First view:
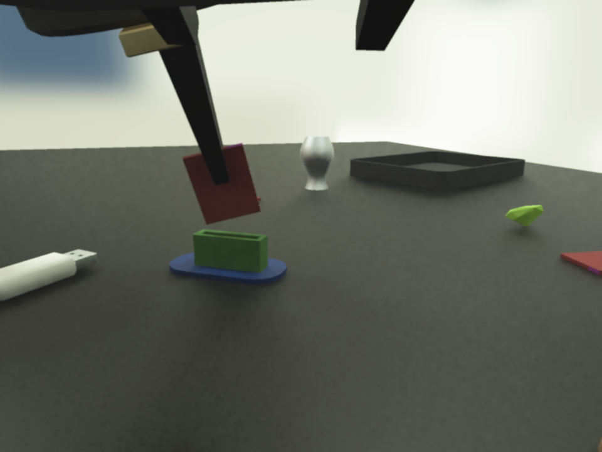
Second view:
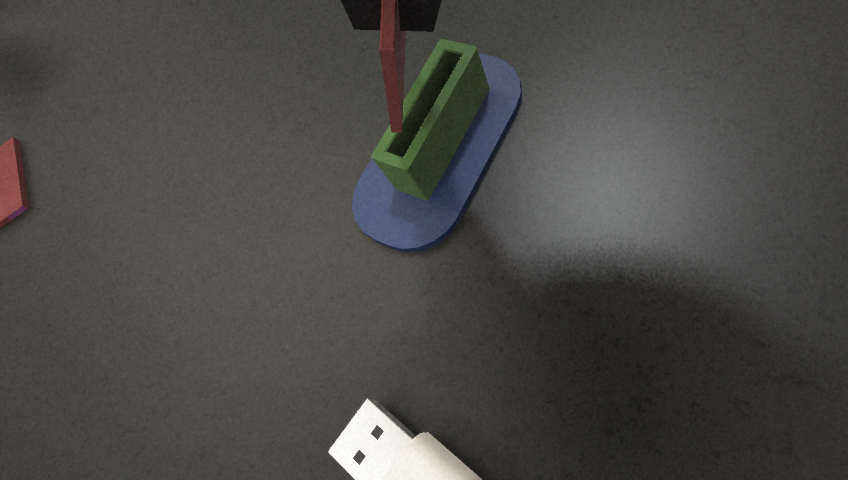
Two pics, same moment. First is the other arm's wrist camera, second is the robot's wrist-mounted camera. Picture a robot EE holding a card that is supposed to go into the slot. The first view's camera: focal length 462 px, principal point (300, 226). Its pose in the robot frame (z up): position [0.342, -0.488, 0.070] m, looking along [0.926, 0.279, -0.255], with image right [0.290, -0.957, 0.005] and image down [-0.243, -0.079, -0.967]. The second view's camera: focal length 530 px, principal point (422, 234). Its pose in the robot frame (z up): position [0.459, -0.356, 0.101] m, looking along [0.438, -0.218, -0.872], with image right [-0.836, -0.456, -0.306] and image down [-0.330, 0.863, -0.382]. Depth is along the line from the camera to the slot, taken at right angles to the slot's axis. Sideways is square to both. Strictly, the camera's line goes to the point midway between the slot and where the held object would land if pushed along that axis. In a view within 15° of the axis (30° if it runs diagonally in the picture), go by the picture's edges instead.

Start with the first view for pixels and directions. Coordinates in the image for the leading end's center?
(233, 217)
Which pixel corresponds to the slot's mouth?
(230, 234)
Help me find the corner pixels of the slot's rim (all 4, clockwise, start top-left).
(200, 233), (205, 231), (260, 236), (256, 238)
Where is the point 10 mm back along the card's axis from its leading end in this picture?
(227, 197)
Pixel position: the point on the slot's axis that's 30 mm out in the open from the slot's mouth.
(227, 164)
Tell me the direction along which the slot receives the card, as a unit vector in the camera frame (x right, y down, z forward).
[-0.01, 0.97, 0.26]
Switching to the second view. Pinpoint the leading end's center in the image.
(399, 75)
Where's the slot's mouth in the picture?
(424, 101)
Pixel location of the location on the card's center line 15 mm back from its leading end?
(395, 34)
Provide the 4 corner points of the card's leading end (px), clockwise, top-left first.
(395, 19), (406, 19), (402, 133), (391, 132)
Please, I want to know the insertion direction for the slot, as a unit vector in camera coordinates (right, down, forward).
[0.31, 0.38, 0.87]
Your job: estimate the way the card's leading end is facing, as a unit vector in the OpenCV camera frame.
[-0.01, 0.16, 0.99]
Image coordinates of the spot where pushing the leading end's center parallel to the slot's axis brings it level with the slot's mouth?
(410, 96)
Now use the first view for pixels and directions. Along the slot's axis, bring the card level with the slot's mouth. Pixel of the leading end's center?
(234, 232)
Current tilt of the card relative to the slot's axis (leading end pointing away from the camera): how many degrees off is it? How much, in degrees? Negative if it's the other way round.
19
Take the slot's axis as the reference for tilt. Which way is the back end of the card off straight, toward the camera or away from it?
Toward the camera, by 19°.
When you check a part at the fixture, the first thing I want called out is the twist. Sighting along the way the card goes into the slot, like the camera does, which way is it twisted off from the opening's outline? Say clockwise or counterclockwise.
counterclockwise
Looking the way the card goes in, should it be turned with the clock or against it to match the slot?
With it
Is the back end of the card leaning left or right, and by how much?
Left, 13°
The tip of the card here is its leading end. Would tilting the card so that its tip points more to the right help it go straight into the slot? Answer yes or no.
no
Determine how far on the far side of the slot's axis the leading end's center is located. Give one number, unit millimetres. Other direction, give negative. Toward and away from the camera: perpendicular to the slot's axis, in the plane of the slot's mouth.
3
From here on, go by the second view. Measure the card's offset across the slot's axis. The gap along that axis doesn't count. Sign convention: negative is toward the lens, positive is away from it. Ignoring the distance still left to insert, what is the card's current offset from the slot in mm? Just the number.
3
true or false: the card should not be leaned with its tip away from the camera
true
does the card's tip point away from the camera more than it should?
yes
